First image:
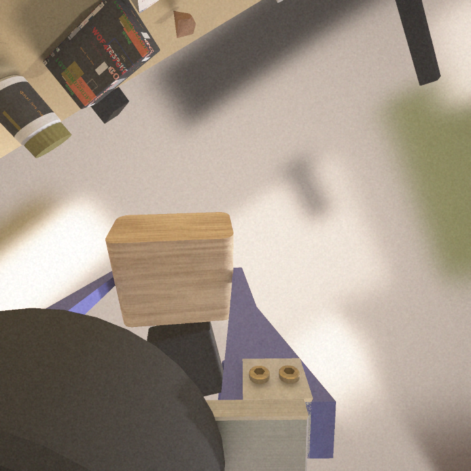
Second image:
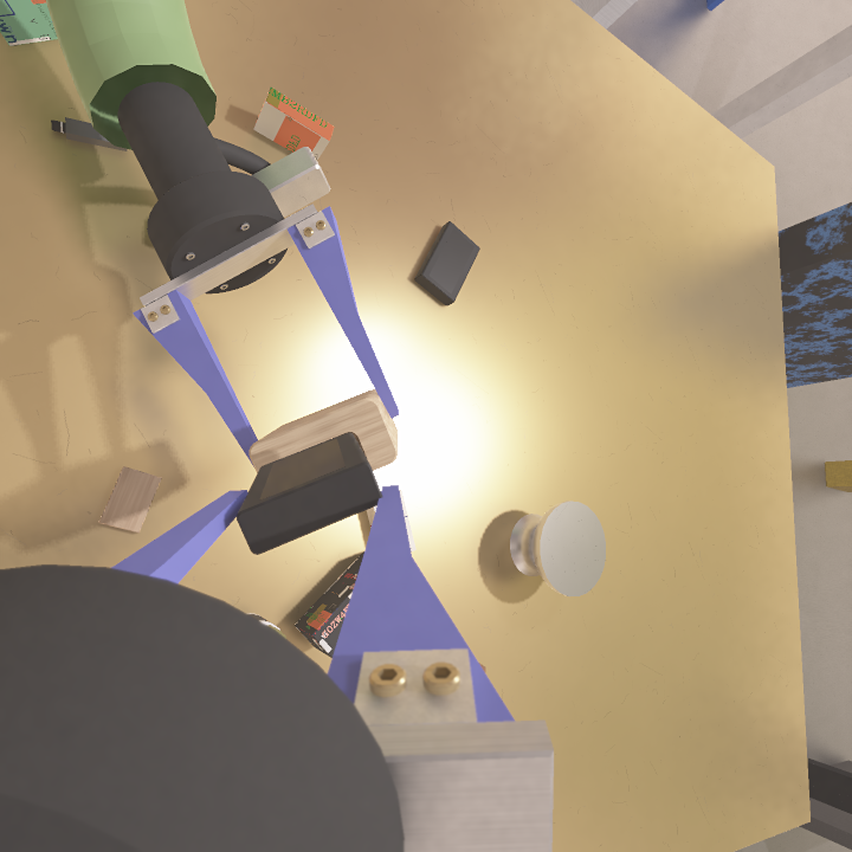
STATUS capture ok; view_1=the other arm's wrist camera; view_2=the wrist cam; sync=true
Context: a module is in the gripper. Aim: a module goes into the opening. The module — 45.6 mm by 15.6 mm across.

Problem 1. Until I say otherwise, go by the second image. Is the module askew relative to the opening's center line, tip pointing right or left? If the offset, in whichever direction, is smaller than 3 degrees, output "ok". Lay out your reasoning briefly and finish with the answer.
Tip at (311, 464)
50 mm back along its center line: (311, 489)
If it were straight, that would be at (289, 492)
The difference has a component of 21.6 px right
At about 2.71 px/mm, that's 21.6 / 2.71 = 8.0 mm
Its tail end leans asin(8.0 / 50) = 9° that way, so its tip points left
Final answer: Left
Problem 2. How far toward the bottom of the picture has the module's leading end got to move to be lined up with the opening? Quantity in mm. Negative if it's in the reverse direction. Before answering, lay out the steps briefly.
Tip at (311, 464), opening at (316, 465)
Gap along the axis ≈ 20.8 mm
Pushed straight in, it lands at (318, 455)
Its miss has a component of 10.2 px toward the top of the picture
Scale that way ≈ 1.95 px/mm
Offset = 10.2 / 1.95 = 5.2 mm
Final answer: 5.2
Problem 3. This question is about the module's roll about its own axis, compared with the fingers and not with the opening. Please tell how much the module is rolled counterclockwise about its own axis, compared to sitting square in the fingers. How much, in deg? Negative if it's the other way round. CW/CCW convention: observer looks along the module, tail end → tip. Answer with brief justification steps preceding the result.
Across its tip, its midline runs from (266, 482) to (356, 446)
Square in the fingers, that would run from (262, 467) to (359, 460)
So it's rolled about 18° counterclockwise
Final answer: 18
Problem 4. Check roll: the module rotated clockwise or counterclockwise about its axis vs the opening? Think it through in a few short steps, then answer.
Across its tip, its midline runs from (266, 482) to (356, 446)
Matched to the opening, that would run from (266, 483) to (355, 445)
So it's rolled about 2° clockwise
Final answer: Clockwise
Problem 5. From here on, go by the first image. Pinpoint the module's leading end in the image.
(178, 328)
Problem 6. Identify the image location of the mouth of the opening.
(172, 302)
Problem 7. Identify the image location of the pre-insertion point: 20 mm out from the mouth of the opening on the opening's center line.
(174, 323)
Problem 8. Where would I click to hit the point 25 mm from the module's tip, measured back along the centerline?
(186, 350)
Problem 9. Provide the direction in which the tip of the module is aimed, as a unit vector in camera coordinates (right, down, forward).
[-0.13, -0.84, -0.52]
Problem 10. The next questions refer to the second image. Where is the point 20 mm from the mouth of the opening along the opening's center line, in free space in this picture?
(310, 474)
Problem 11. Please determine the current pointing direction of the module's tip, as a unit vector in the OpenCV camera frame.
[-0.22, -0.11, 0.97]
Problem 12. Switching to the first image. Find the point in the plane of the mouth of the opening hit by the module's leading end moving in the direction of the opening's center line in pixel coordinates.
(176, 306)
